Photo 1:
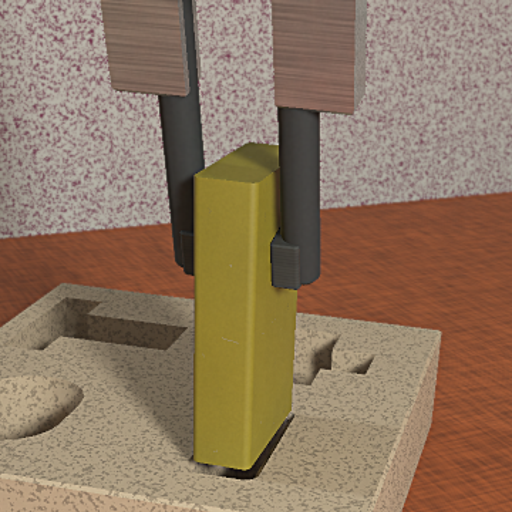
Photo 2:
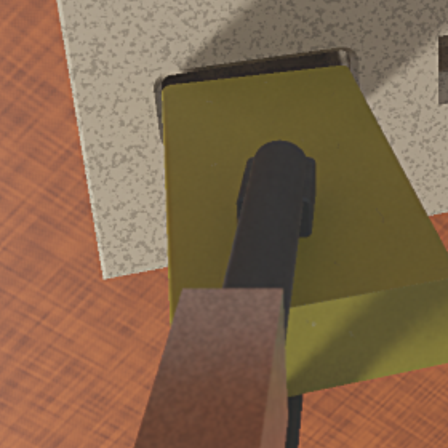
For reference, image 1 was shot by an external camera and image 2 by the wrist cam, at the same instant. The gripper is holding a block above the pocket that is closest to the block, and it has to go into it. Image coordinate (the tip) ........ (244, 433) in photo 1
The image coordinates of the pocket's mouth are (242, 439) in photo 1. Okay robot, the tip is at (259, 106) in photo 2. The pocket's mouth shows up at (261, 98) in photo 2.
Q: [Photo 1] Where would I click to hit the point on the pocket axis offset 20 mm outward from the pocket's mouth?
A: (244, 382)
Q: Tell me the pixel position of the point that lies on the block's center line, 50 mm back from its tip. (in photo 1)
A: (248, 284)
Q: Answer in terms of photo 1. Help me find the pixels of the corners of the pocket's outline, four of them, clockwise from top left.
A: (235, 404), (290, 412), (250, 478), (189, 468)
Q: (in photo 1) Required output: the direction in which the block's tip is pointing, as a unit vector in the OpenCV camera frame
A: [-0.05, 0.87, 0.49]
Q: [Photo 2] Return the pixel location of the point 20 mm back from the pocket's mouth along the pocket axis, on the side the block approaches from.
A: (271, 135)
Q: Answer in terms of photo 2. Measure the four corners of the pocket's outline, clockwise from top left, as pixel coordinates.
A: (160, 79), (351, 52), (354, 115), (168, 145)
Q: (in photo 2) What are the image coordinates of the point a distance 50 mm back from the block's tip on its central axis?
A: (289, 217)
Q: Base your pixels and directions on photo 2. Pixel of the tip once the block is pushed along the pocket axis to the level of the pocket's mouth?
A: (258, 101)
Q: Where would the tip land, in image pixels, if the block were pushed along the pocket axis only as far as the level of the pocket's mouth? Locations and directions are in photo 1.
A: (244, 440)
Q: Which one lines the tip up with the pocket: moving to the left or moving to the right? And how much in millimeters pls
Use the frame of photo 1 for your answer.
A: left, 0.6 mm
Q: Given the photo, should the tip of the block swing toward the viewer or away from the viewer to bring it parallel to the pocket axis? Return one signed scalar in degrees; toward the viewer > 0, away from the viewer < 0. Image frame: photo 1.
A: 0
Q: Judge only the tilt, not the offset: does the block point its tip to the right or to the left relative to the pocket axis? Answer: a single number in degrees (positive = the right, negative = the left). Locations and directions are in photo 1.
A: 0
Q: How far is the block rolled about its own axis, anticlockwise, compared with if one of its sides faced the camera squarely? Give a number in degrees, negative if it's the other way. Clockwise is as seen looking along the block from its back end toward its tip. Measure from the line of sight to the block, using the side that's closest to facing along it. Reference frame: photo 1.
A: -17
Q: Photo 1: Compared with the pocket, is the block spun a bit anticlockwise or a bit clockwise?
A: clockwise
